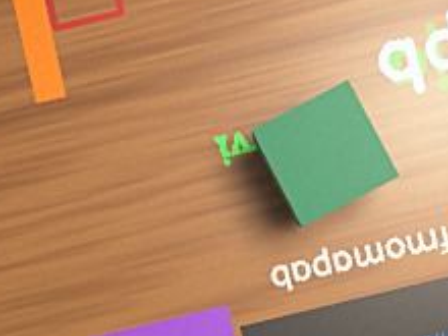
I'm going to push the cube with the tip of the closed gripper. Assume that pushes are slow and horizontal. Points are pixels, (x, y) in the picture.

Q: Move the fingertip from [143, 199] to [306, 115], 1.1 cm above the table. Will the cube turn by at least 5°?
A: Yes.
